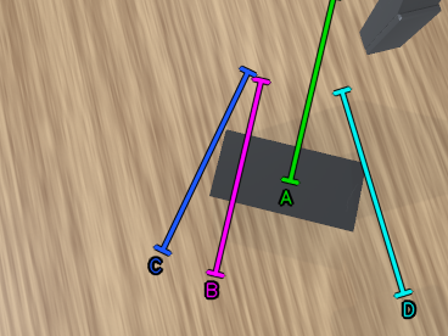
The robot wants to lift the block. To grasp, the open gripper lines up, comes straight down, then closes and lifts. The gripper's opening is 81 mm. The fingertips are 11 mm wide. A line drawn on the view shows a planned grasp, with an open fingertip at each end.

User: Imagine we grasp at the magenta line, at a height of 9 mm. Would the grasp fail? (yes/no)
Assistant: no
